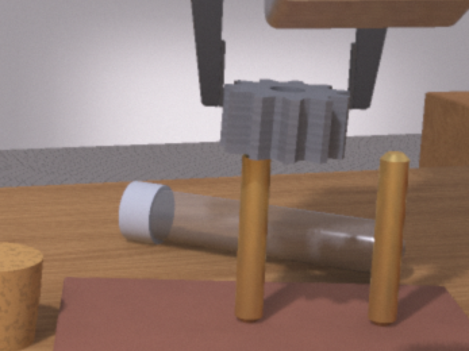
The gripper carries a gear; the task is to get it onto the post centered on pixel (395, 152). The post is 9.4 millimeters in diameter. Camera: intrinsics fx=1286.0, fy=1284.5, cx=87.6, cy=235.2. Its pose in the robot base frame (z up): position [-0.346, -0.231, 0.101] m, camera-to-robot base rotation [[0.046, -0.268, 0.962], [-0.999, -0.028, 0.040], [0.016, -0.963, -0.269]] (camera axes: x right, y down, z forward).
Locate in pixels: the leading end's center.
(282, 150)
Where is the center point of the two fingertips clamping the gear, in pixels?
(284, 107)
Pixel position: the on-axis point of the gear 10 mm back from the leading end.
(284, 119)
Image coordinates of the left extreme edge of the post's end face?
(387, 152)
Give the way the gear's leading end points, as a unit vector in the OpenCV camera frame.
[-0.05, 0.96, 0.28]
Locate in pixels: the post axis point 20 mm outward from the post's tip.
(400, 90)
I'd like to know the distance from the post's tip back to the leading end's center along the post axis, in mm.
0.8
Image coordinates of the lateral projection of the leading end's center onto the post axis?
(395, 150)
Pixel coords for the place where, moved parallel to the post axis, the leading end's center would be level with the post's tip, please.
(281, 152)
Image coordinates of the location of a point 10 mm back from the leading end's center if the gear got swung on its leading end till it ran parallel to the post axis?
(283, 119)
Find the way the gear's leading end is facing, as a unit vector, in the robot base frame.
[0.01, 0.03, -1.00]
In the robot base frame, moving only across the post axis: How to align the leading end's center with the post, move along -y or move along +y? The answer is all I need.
-y
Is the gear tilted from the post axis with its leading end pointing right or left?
Left
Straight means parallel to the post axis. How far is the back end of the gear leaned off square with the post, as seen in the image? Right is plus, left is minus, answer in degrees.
1.9°
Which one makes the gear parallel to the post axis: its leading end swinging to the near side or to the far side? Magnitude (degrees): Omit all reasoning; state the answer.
0.2° to the near side
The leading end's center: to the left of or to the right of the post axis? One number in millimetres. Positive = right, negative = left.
-35.5
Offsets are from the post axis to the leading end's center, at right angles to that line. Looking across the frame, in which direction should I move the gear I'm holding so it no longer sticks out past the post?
To the right.
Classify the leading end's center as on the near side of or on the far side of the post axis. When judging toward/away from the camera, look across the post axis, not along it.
Near side
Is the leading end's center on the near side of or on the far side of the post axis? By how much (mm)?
9.5 mm to the near side
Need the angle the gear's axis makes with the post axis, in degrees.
1.9
